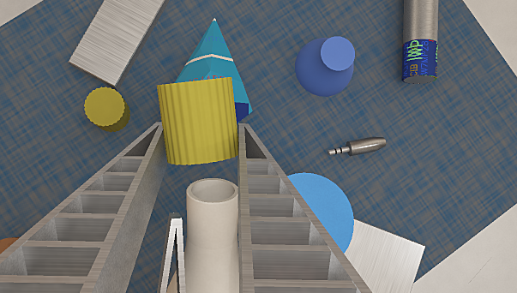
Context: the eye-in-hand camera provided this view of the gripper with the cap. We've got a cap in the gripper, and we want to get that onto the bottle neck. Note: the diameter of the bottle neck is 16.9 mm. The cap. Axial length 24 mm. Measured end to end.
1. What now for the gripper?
Tilt the cap's rear end 7° to the right and 15° nearer to the camera, pivoting on its leading end. Shift the cap 3.1 mm to the right and 3.2 mm nearer to the camera. Then guide it straight on.
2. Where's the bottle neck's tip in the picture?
x=213, y=189
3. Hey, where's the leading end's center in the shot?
x=203, y=157
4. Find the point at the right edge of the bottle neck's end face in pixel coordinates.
x=239, y=190
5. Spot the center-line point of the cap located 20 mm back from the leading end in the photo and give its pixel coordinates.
x=195, y=93
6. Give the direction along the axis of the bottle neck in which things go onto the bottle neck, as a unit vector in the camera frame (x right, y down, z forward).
[-0.03, 0.90, 0.43]
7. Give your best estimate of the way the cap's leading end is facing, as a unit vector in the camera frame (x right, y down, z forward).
[0.11, 0.98, 0.18]
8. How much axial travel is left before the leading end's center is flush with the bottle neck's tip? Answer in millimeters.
10.0 mm
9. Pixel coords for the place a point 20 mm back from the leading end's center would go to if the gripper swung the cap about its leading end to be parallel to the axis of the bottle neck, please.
x=204, y=95
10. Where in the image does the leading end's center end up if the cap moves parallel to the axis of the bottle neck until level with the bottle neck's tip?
x=203, y=184
